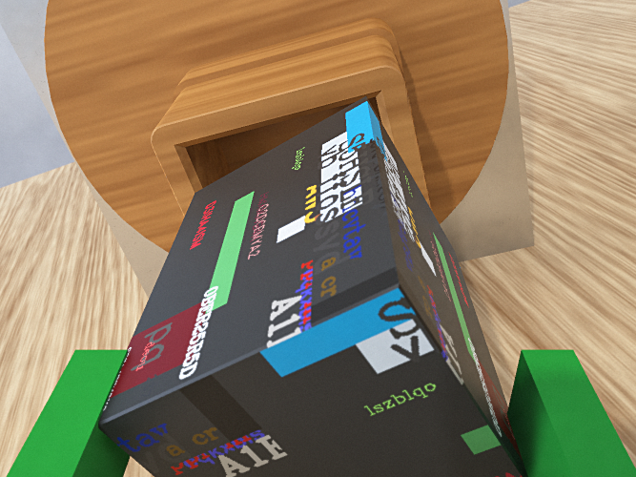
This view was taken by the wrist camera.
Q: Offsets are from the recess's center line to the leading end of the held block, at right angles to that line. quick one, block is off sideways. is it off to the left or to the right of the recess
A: to the right
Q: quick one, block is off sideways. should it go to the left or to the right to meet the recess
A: to the left
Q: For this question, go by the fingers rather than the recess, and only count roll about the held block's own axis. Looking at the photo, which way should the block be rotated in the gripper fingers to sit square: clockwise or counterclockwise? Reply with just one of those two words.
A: clockwise
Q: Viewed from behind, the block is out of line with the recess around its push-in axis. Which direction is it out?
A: Counterclockwise
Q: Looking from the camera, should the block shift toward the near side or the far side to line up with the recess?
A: Far side
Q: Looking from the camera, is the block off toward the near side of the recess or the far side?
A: Near side
